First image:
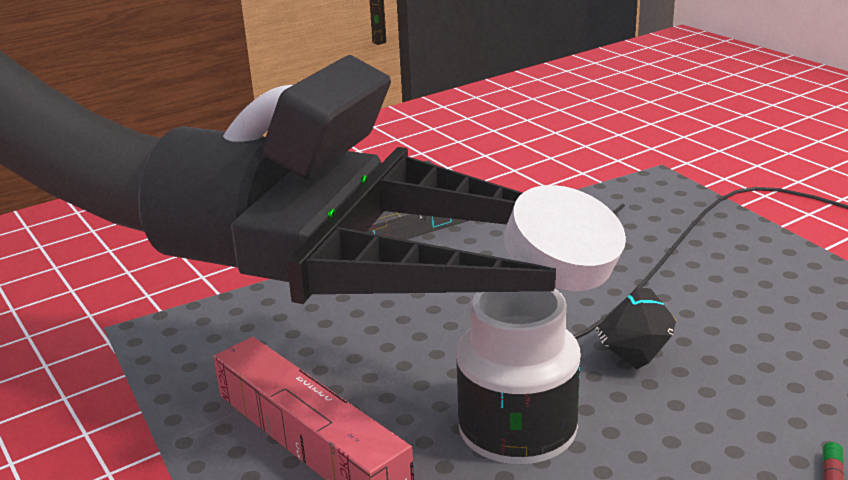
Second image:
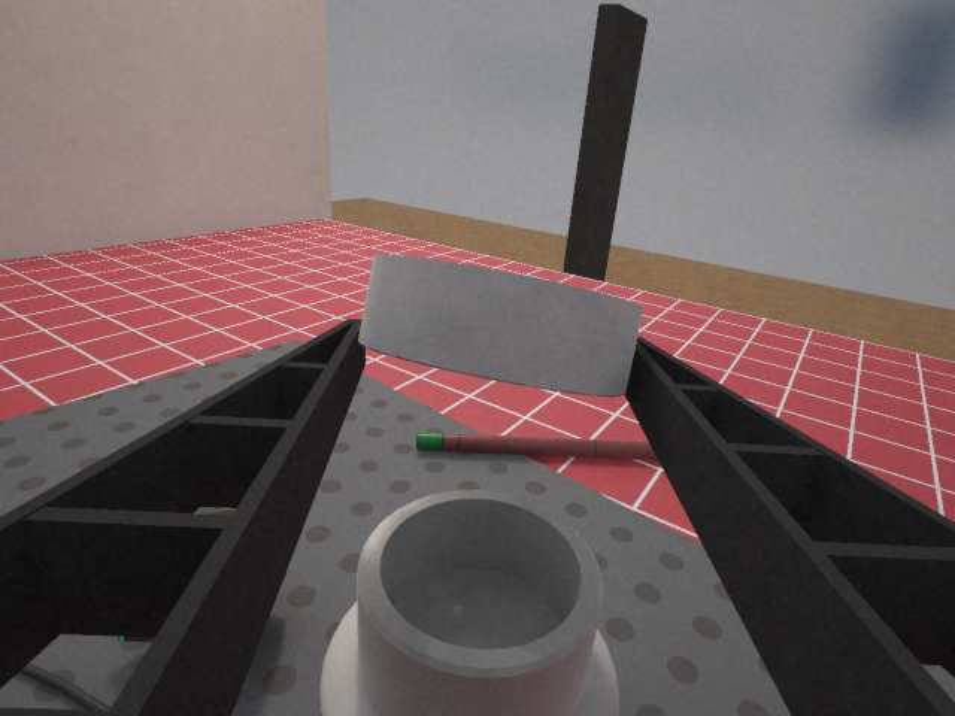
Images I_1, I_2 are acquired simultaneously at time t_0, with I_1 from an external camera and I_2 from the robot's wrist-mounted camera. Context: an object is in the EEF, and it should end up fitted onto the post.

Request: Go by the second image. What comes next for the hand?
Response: Swing the object's tail end 6° to the left and 20° nearer to the camera, pivoting on its leading end. Move the object 1.4 mm to the right and 16.8 mm nearer to the camera. Then push it straight on.
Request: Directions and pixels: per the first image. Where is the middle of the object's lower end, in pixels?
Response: (558, 249)
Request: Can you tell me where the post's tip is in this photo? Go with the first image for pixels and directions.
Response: (518, 302)
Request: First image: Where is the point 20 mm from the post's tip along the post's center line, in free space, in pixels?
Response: (518, 261)
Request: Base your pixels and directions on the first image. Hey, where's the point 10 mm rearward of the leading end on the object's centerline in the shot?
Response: (566, 232)
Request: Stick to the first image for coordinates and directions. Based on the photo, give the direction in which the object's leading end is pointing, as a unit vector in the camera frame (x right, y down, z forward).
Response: [-0.22, 0.72, 0.66]
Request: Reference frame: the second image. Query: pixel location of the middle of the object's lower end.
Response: (490, 366)
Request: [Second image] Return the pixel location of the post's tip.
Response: (481, 561)
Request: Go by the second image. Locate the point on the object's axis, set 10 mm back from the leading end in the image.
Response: (502, 310)
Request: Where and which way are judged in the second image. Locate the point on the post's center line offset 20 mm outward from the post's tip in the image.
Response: (490, 461)
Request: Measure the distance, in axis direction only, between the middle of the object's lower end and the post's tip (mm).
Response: 28.3 mm
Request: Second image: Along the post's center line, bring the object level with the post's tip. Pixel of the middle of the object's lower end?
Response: (479, 498)
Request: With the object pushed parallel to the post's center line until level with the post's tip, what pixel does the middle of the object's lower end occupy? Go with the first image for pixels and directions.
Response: (556, 308)
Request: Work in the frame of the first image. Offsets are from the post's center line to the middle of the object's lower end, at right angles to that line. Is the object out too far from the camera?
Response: No
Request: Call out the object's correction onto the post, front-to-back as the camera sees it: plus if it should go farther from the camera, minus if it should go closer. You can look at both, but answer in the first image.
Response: +4.1 mm
